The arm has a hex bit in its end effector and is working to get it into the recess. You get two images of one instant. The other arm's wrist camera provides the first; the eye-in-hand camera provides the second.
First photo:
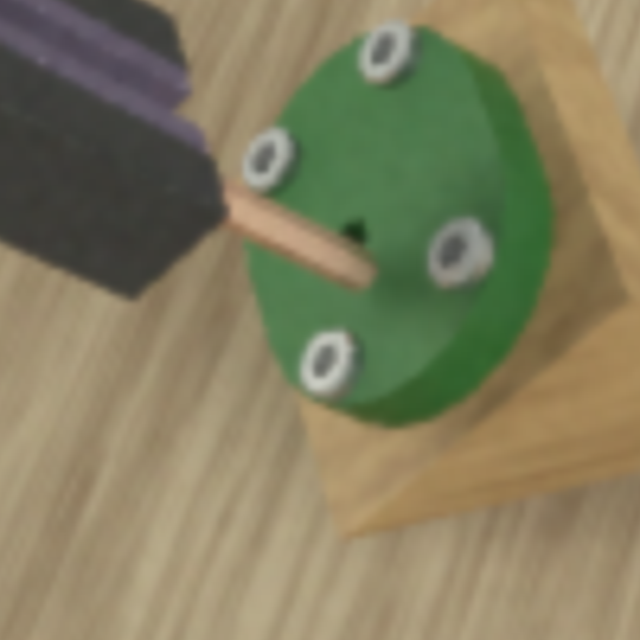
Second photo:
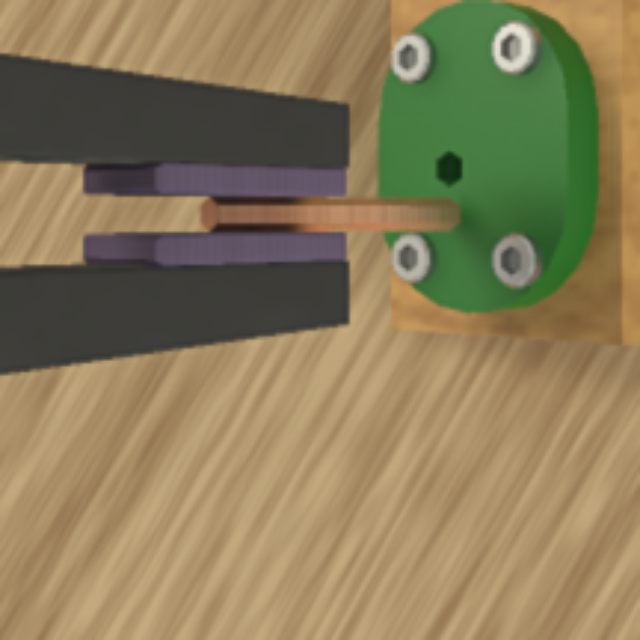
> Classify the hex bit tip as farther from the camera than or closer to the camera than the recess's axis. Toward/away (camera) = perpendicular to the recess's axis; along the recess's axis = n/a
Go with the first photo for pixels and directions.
closer
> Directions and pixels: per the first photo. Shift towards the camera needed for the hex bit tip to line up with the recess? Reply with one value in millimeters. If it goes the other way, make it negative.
-4.5
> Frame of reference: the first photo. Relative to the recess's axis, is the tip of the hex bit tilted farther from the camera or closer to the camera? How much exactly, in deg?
0°
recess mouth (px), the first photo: (350, 242)
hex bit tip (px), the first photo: (364, 272)
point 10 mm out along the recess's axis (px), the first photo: (252, 192)
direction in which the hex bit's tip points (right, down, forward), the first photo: [0.68, 0.34, 0.65]
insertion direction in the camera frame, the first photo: [0.68, 0.34, 0.65]
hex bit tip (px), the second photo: (450, 214)
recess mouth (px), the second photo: (449, 168)
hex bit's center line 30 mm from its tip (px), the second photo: (234, 214)
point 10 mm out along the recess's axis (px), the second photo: (384, 166)
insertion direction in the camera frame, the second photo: [0.70, 0.00, 0.72]
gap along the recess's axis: 1.2 mm
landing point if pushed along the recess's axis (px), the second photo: (458, 214)
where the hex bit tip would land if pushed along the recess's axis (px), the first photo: (376, 278)
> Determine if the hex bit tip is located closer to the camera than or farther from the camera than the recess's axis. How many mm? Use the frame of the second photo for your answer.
closer, 1.3 mm
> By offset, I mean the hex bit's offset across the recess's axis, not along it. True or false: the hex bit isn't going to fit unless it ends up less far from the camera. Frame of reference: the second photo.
False
